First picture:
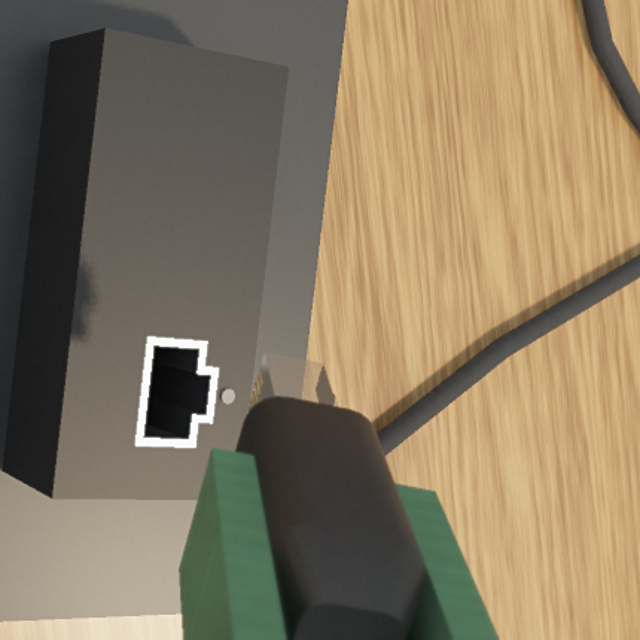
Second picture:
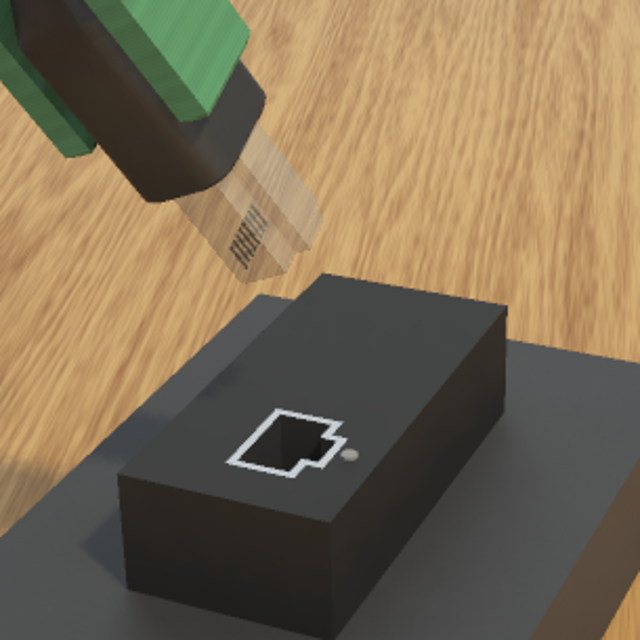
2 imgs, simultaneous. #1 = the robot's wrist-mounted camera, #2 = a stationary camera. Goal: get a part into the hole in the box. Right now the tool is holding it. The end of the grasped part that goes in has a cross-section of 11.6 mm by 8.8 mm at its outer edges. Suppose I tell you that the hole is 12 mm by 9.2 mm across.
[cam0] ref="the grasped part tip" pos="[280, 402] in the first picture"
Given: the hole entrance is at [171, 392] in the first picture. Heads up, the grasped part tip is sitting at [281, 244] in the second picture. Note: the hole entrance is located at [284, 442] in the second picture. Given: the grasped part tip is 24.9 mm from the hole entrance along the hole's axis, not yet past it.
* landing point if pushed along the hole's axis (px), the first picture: [168, 372]
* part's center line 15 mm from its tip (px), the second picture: [207, 149]
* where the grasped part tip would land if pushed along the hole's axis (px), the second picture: [288, 431]
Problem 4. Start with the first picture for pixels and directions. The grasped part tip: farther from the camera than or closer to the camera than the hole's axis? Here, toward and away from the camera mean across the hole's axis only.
closer
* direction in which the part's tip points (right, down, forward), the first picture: [0.01, -0.37, 0.93]
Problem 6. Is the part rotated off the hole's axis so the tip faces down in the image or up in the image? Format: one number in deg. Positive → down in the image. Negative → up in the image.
-24.6
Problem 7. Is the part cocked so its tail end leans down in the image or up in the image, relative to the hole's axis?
down
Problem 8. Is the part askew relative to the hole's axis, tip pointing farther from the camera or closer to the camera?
farther
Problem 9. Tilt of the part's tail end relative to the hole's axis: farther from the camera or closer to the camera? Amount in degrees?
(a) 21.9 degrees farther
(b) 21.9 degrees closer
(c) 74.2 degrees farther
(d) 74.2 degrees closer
b
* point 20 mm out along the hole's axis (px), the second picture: [279, 292]
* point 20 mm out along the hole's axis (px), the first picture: [258, 419]
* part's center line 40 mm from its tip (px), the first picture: [333, 630]
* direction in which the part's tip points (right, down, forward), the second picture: [0.54, 0.65, 0.53]
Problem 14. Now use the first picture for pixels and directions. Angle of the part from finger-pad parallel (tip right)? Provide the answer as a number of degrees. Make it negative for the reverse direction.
0.0
